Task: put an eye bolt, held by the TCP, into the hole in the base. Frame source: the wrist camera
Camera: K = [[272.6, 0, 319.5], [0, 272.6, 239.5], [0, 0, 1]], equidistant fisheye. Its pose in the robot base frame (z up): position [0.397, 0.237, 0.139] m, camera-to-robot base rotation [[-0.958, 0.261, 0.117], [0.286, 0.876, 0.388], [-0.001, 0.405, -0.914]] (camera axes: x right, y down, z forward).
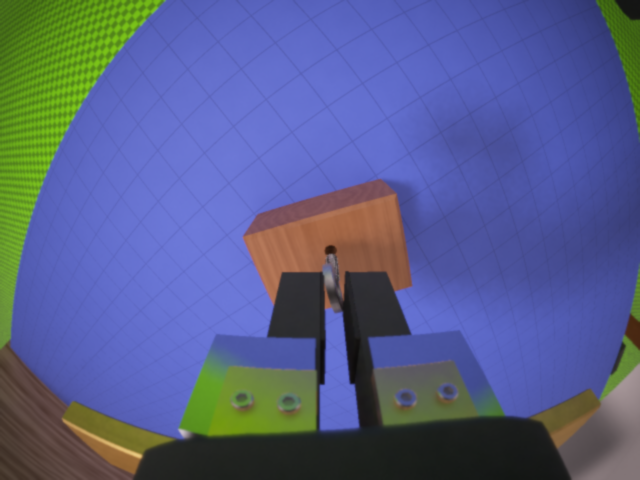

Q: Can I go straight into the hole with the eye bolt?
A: Yes. It's lined up and straight, so guide it straight in.

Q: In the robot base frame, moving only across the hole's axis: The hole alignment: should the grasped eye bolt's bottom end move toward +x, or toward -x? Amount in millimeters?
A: 0.0 mm

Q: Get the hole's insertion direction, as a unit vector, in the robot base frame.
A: [0.00, 0.00, -1.00]

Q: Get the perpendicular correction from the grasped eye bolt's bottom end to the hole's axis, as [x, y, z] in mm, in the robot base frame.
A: [0.0, 0.0, 0.0]

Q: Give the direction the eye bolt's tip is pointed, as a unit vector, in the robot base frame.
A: [0.00, 0.00, -1.00]
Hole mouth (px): (330, 251)
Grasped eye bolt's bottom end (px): (331, 259)
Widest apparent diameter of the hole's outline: 12 px
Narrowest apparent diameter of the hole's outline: 11 px
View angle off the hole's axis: 26°
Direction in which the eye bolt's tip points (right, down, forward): [0.00, -0.40, 0.92]
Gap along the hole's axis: 7.4 mm
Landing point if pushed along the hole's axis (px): (330, 251)
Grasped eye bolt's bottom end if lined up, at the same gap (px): (331, 259)
